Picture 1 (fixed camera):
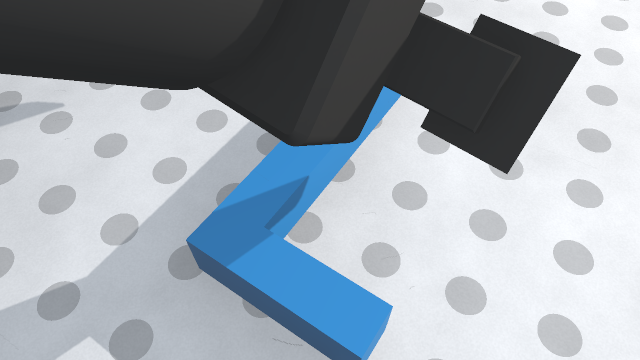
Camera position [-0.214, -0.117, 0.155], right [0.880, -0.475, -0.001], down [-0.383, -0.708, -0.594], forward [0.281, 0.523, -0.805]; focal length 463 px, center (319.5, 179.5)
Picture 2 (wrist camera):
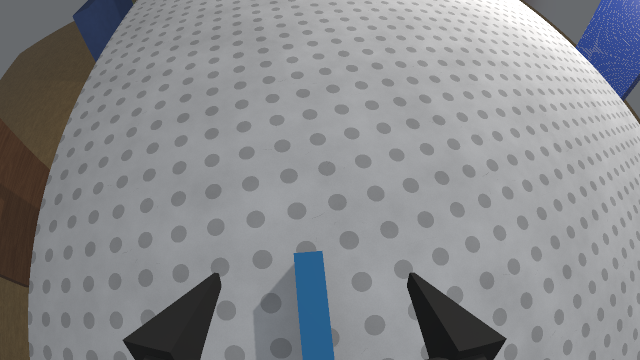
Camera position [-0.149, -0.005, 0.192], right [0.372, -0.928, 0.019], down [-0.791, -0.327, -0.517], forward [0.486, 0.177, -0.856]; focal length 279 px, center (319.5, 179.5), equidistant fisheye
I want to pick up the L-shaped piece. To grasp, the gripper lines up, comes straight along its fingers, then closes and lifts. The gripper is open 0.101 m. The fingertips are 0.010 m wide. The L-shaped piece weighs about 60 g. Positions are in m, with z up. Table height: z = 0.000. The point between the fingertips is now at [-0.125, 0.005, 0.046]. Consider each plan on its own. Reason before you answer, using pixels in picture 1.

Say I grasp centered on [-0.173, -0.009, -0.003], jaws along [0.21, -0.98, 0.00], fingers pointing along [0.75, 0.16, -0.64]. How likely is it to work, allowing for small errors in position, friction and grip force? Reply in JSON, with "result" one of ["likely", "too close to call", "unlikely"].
Open fingertips: [217, 117] and [366, 266]
Their height above the table: -0.003 m
Way in: a finger hits the L-shaped piece at [286, 302].
Answer: {"result": "unlikely"}

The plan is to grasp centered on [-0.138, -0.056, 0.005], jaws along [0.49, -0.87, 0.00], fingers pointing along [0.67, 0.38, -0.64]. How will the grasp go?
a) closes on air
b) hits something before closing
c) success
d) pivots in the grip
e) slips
Open fingertips: [308, 167] and [556, 292]
Their height above the table: 0.005 m
Way in: a finger hits the L-shaped piece at [266, 190].
Answer: b

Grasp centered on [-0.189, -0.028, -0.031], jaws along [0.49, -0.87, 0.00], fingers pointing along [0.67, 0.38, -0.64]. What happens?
Open fingertips: [186, 213] and [375, 326]
Their height above the table: -0.031 m
Way in: a finger hits the table at [88, 253].
Answer: A finger hits the table on the way in.

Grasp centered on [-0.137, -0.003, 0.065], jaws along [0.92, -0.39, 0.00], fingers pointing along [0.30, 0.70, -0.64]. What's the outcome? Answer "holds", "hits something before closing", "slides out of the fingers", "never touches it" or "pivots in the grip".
Open fingertips: [207, 18] and [508, 1]
Their height above the table: 0.065 m
Way in: clear.
Between the pads: nothing. They close 0.052 m to the side of it.
Answer: never touches it
